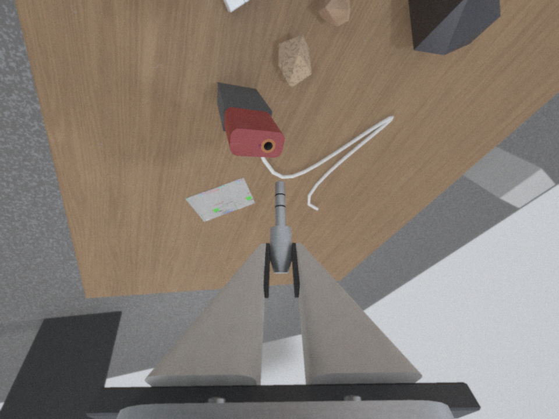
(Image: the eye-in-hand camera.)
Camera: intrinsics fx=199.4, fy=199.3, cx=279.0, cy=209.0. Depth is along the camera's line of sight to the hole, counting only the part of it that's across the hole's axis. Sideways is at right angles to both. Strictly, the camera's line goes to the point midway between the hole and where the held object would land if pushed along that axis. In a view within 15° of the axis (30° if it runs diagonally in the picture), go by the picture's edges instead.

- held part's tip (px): [279, 182]
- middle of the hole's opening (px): [268, 146]
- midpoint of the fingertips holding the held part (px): [280, 248]
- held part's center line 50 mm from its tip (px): [281, 264]
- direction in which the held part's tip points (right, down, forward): [-0.01, -0.93, 0.37]
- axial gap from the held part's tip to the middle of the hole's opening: 31.9 mm
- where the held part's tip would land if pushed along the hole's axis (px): [267, 156]
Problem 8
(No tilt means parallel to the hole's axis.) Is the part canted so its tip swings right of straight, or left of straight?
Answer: Right
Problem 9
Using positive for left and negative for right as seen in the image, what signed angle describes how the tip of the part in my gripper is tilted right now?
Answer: -22°
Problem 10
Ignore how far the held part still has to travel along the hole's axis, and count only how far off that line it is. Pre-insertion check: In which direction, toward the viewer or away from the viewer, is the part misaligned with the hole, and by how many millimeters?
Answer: Away from the viewer, 7.1 mm
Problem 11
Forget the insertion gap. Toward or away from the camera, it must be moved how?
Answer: Toward the camera
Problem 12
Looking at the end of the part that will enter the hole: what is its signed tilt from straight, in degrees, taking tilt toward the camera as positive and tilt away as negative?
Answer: 16°
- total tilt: 27 deg
